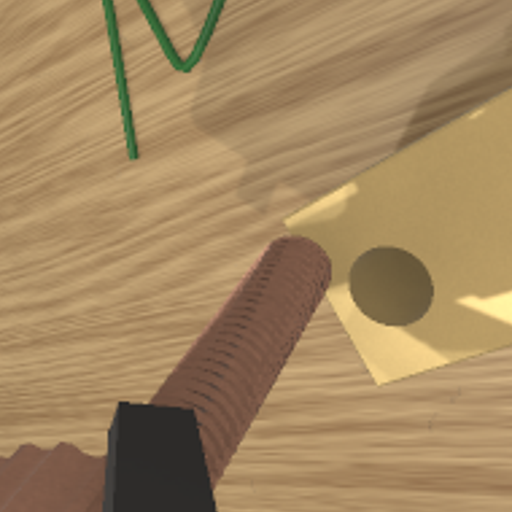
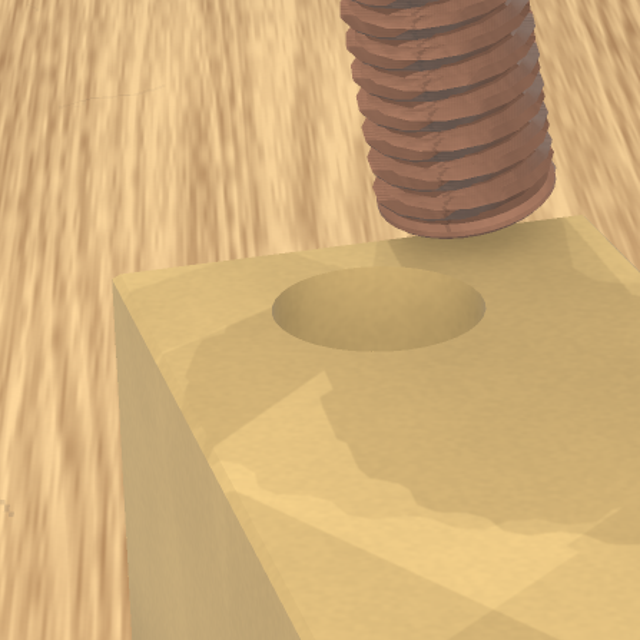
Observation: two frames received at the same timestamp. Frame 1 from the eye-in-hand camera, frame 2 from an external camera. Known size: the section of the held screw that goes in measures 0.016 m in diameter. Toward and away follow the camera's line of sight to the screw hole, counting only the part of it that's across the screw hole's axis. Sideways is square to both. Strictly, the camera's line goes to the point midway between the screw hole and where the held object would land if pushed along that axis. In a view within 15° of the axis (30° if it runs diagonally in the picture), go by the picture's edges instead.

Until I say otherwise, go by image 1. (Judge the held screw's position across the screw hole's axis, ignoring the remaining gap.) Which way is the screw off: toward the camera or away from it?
Away from the camera, 12 mm.
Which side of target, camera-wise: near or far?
Far.
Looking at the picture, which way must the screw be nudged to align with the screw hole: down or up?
Down
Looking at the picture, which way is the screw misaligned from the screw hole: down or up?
Up
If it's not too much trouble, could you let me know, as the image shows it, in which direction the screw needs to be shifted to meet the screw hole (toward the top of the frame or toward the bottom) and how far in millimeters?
Toward the bottom of the frame, 15 mm
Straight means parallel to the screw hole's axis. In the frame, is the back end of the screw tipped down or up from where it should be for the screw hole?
down
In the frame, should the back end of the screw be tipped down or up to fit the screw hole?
up
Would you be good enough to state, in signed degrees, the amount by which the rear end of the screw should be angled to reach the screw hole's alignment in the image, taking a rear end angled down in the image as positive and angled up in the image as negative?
-12°
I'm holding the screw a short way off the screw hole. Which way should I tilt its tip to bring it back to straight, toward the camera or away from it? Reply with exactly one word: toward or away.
toward
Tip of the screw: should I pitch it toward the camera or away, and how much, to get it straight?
Toward, 4°
